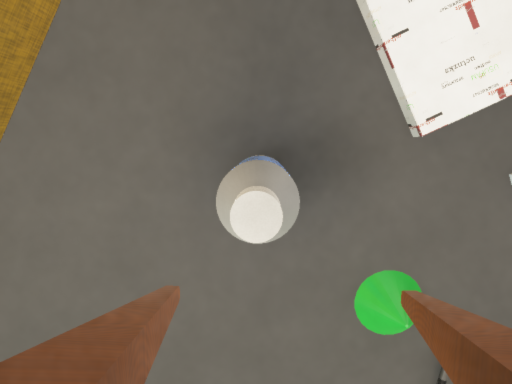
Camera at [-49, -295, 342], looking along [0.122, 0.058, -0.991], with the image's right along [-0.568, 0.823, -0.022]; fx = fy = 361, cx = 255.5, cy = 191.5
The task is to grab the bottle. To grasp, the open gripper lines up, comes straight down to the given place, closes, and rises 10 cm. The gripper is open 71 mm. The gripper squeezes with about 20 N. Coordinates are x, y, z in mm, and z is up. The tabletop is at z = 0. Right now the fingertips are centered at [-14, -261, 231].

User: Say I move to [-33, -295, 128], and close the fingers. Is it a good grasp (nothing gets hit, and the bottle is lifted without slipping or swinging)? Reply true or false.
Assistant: false

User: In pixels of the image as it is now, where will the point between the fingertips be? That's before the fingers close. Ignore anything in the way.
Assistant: [249, 164]

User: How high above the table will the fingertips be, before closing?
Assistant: 128 mm

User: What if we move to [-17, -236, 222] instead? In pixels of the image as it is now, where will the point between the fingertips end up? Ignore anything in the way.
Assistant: [351, 315]

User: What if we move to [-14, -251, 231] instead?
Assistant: [316, 312]

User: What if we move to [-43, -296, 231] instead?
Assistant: [252, 156]

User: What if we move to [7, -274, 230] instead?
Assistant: [221, 320]

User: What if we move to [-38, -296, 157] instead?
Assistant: [250, 159]

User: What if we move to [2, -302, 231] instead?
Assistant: [155, 263]
